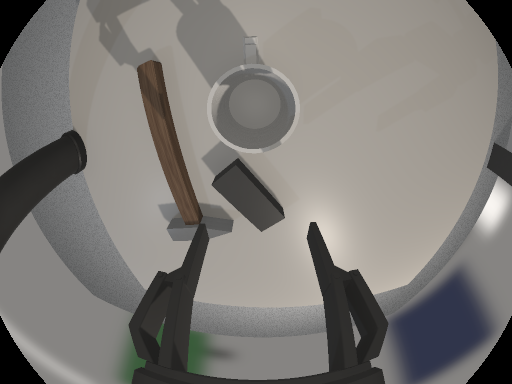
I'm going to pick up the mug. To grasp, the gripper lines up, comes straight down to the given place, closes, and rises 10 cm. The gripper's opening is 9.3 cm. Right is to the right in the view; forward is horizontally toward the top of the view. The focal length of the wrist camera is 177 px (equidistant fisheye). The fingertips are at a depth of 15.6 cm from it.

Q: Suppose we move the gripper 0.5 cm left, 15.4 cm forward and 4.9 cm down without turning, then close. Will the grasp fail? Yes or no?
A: No
